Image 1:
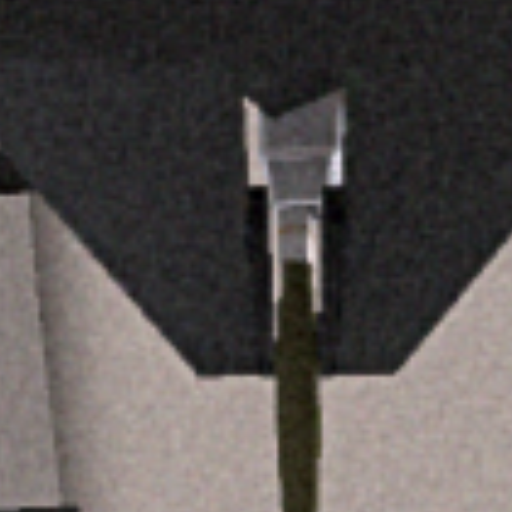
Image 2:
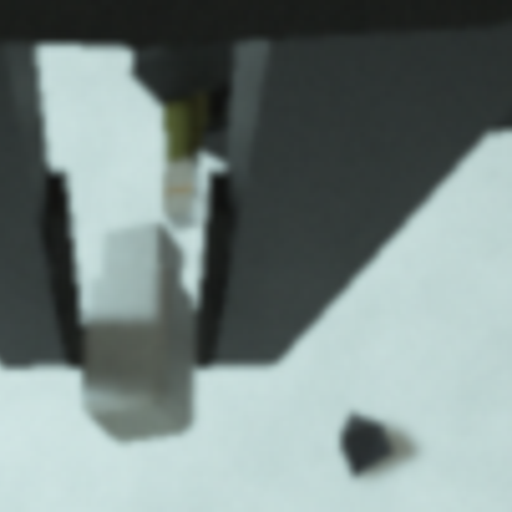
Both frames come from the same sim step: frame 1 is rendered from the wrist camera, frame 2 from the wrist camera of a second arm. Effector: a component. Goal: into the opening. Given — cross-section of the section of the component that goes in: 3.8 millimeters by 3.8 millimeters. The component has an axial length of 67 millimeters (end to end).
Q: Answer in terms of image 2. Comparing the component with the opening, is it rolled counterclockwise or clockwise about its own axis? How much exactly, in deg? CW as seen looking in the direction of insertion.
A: Unclear from this view: somewhere between 31.0 degrees clockwise and 13.0 degrees counterclockwise. I'd look again from closer, or from another side.
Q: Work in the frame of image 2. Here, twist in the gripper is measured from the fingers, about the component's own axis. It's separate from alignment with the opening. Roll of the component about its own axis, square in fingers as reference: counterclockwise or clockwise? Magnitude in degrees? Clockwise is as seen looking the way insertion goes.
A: Hard to tell from this view: somewhere between 6.0 degrees clockwise and 37.0 degrees counterclockwise. I'd look again from closer, or from another side.
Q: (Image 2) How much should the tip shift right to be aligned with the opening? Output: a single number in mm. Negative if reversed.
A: -4.5
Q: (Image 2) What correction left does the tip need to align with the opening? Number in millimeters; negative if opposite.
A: 4.5
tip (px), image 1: (295, 211)
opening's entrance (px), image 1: (303, 214)
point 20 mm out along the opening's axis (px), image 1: (305, 358)
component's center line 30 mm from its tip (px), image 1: (298, 438)
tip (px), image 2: (181, 223)
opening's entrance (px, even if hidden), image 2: (143, 243)
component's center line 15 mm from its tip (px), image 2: (183, 123)
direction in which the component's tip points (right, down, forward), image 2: [-0.03, 0.88, -0.47]
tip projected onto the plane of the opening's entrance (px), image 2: (181, 237)
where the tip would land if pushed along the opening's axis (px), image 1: (295, 197)
